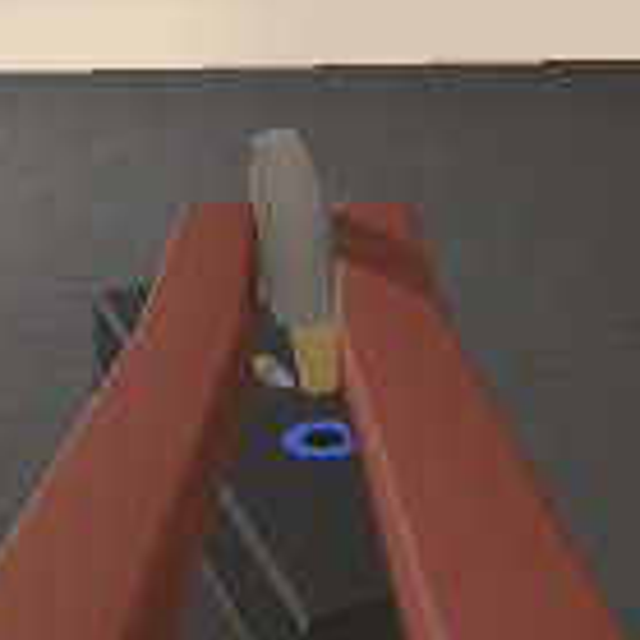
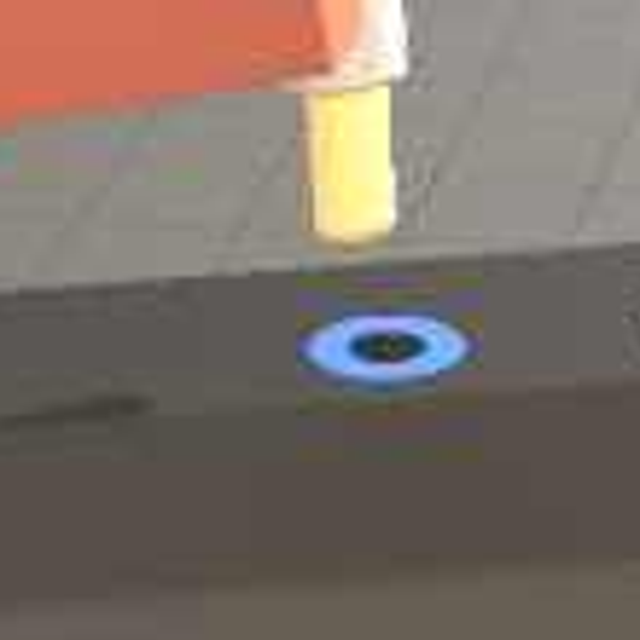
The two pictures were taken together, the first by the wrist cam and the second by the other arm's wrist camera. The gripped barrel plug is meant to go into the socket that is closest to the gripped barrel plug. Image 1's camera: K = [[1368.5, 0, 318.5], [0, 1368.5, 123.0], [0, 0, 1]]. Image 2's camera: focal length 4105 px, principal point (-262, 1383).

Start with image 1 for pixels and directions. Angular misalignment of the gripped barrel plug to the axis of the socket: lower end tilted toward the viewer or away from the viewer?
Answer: away
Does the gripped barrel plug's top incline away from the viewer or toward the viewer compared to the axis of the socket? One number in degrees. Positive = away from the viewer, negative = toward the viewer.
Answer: -7
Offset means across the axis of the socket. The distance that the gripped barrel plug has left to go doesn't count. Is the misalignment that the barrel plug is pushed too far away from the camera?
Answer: No
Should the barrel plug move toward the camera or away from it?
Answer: away
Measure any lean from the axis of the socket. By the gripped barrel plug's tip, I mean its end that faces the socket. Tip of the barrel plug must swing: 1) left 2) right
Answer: 1
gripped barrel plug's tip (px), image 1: (323, 386)
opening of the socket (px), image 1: (323, 438)
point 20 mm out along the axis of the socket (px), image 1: (320, 293)
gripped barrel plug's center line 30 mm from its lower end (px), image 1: (282, 171)
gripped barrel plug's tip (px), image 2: (356, 236)
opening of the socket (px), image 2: (386, 347)
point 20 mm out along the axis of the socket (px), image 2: (392, 72)
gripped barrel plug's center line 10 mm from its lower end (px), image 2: (345, 91)
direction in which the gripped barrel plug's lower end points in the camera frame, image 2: [0.14, 0.88, 0.44]
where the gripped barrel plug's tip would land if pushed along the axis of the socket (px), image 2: (354, 346)
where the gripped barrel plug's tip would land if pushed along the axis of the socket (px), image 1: (324, 446)
